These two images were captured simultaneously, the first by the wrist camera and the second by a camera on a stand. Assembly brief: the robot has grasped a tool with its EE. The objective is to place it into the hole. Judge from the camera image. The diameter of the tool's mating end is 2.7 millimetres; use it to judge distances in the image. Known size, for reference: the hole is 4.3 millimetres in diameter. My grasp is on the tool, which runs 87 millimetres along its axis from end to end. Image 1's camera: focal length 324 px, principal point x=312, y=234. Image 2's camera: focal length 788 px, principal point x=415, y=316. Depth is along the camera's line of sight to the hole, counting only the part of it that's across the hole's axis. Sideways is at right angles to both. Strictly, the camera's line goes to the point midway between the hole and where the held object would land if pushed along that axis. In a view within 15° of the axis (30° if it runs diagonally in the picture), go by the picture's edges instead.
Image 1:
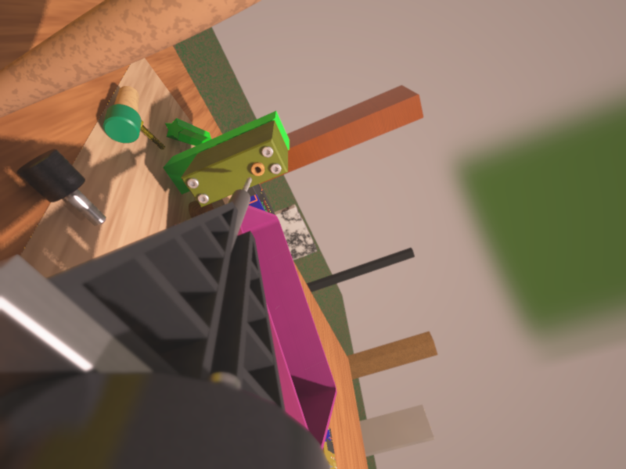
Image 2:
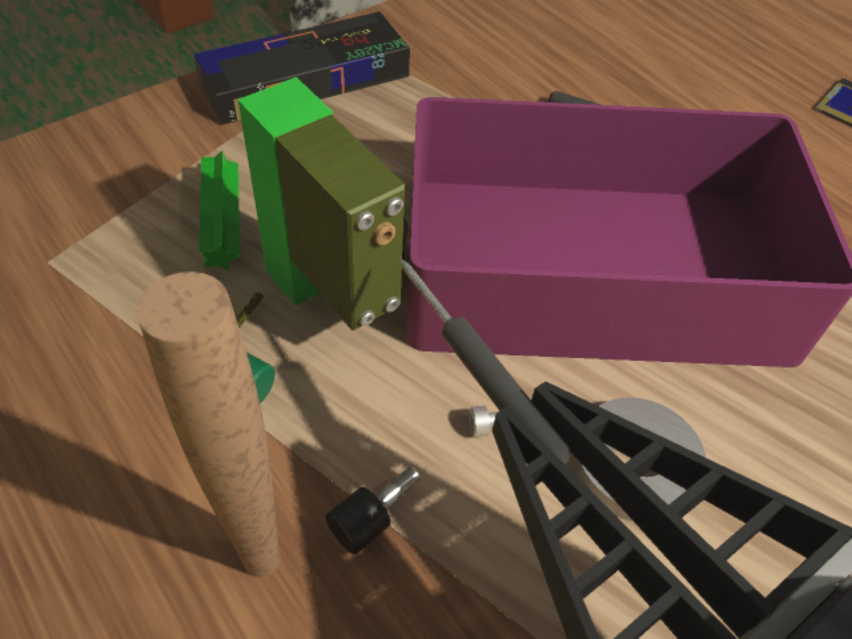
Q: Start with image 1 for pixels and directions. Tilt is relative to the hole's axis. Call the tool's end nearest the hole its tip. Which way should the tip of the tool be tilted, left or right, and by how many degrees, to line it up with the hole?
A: Left, 3 degrees
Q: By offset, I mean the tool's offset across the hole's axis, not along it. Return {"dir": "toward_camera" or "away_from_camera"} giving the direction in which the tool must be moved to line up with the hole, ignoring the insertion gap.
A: {"dir": "toward_camera"}
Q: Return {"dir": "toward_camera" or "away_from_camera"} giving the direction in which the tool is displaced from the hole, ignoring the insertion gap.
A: {"dir": "away_from_camera"}
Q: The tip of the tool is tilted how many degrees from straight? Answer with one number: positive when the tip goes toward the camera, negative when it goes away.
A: -5°
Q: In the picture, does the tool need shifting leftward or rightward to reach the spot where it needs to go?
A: It needs shifting rightward.
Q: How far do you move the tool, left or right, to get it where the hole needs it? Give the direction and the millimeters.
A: 3.1 mm right
